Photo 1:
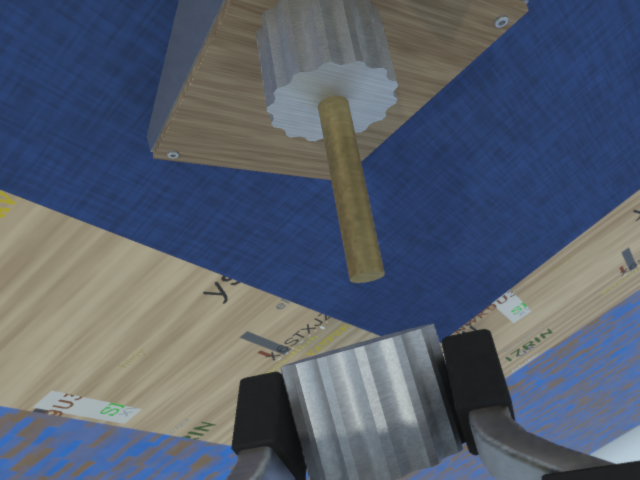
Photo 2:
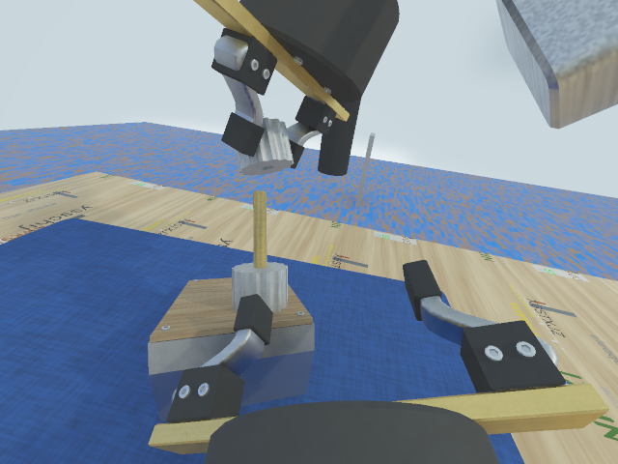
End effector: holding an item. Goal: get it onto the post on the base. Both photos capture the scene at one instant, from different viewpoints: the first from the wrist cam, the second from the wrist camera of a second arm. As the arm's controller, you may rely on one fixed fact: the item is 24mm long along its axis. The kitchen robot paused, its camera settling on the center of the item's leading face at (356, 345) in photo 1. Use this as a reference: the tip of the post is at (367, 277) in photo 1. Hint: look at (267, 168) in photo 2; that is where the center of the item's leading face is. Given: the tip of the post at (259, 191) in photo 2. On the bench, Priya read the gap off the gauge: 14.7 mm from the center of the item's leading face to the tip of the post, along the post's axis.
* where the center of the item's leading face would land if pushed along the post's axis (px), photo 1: (344, 279)

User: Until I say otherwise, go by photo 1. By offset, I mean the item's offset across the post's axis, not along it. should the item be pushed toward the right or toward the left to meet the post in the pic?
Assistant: toward the right

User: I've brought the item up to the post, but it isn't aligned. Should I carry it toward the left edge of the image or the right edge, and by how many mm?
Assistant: The right edge, 5.1 mm
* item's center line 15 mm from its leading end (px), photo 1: (376, 415)
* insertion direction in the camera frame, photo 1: [-0.16, -0.92, 0.35]

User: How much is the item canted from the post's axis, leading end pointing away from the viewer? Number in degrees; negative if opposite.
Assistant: -11
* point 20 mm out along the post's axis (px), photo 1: (385, 366)
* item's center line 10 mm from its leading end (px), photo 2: (263, 152)
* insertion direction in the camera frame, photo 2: [0.00, 1.00, 0.05]

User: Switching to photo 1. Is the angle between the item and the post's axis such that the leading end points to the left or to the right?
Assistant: left

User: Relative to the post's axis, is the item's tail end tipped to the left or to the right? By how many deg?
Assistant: 5° right
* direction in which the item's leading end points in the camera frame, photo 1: [-0.27, -0.95, 0.17]
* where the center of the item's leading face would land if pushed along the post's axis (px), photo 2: (267, 191)
